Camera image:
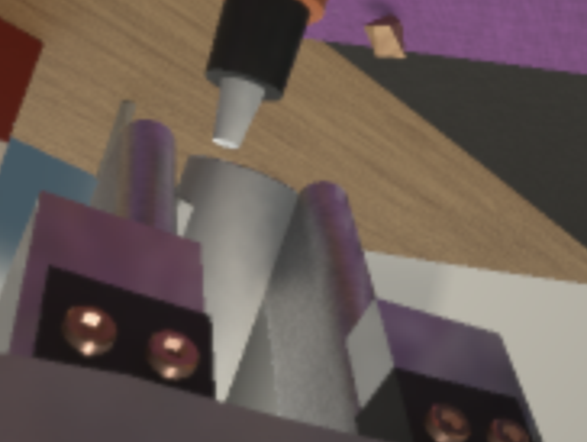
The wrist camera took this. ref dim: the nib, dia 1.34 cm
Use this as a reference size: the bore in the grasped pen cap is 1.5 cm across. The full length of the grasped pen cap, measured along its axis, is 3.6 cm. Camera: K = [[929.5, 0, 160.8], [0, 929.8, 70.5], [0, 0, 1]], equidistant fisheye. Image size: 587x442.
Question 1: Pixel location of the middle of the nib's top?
[225, 143]
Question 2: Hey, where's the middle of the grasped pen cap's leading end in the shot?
[243, 175]
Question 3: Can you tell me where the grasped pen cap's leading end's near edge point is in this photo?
[247, 166]
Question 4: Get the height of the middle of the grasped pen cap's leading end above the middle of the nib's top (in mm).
2.3
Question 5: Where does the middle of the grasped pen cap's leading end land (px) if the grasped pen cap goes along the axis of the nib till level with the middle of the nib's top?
[247, 161]
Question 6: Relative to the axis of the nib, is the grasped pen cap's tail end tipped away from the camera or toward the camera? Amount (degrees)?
2° away
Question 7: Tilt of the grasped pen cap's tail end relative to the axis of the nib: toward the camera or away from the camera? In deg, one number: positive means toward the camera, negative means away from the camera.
-2
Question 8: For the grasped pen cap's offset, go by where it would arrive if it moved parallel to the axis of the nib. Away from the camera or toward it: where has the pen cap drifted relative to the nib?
Away from it
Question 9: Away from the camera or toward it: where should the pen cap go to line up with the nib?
Toward it
